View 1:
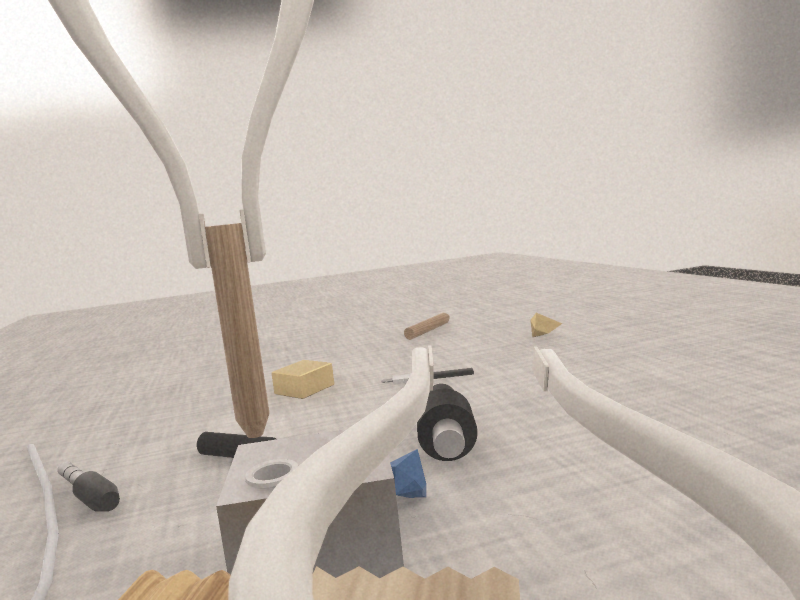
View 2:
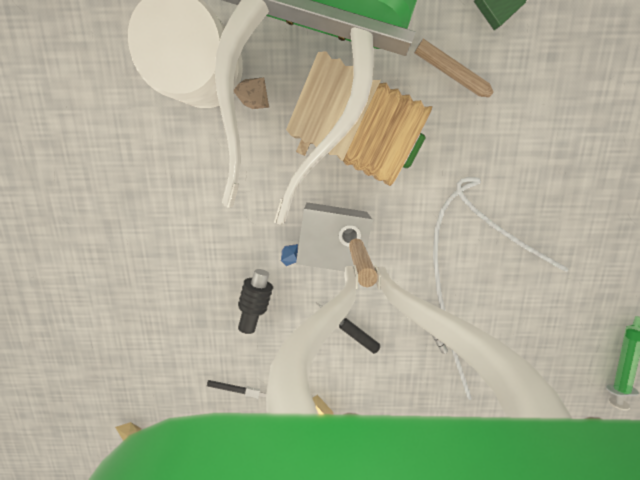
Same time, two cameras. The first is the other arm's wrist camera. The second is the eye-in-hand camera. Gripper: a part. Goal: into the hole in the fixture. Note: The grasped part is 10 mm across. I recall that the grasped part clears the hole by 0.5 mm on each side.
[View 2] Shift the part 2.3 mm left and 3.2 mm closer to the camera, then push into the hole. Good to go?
Yes. It's already straight, so go ahead.
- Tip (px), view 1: (255, 434)
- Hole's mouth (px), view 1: (271, 470)
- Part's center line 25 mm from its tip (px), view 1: (243, 354)
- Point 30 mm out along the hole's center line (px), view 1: (257, 375)
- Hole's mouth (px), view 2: (349, 236)
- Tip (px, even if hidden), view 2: (355, 243)
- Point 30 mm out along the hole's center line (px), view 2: (353, 247)
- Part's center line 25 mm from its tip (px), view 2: (359, 254)
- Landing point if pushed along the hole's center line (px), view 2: (354, 239)
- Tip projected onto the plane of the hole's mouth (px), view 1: (260, 469)
